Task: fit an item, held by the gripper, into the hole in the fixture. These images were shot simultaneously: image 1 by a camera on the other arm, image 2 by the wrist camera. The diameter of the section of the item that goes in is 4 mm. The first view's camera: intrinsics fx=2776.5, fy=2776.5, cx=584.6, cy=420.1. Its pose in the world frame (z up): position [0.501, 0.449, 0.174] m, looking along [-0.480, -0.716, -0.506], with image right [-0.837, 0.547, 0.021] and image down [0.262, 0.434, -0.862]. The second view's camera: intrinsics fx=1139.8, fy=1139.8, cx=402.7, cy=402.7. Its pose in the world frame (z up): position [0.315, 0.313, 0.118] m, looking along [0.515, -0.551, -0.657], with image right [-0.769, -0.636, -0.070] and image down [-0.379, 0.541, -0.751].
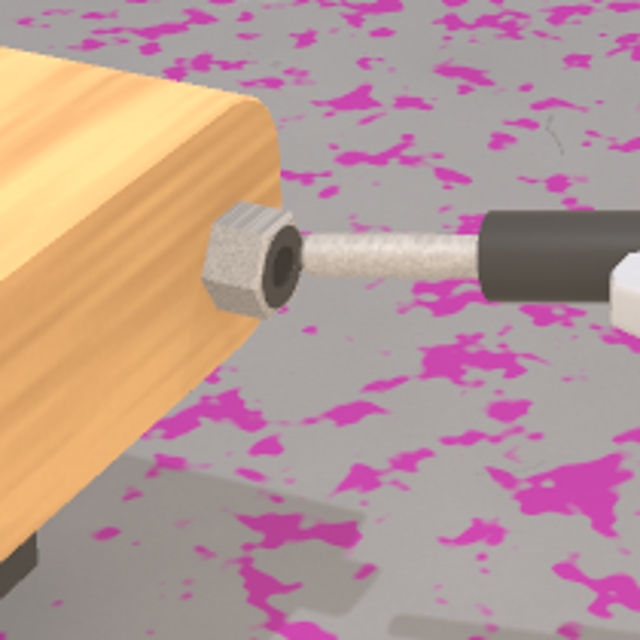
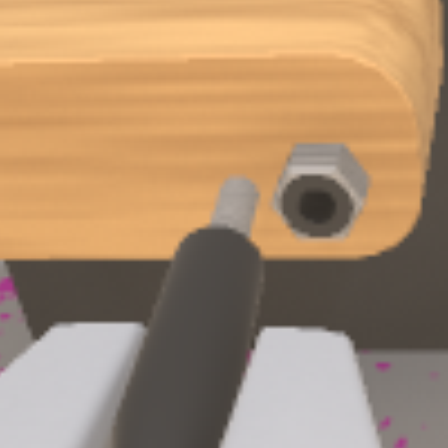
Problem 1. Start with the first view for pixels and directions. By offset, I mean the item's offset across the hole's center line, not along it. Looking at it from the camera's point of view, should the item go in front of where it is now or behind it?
behind

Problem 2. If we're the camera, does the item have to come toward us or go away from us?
away from us

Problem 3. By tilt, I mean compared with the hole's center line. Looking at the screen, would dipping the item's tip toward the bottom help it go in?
No

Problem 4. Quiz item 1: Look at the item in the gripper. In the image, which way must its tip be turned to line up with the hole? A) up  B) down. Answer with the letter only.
A

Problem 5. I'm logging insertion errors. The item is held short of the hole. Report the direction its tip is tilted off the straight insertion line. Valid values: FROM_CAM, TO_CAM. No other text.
TO_CAM

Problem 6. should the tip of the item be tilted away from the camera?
yes
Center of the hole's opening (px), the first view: (282, 266)
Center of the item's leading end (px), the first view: (306, 255)
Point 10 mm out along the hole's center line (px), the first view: (377, 287)
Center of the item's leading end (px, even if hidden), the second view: (240, 192)
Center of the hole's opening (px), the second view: (316, 206)
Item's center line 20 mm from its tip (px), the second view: (216, 277)
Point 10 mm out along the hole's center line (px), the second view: (301, 258)
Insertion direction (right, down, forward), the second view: [0.10, -0.66, 0.74]
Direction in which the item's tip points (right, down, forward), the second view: [-0.02, -0.54, 0.84]
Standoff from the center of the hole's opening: 6.0 mm
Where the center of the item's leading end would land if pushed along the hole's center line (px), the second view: (251, 162)
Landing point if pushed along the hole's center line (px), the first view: (247, 242)
